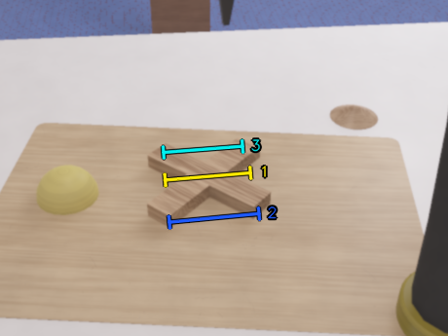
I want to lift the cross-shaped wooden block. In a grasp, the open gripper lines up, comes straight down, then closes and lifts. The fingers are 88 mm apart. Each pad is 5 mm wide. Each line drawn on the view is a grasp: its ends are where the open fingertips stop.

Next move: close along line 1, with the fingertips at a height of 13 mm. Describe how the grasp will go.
It's held firmly, and lifts cleanly.
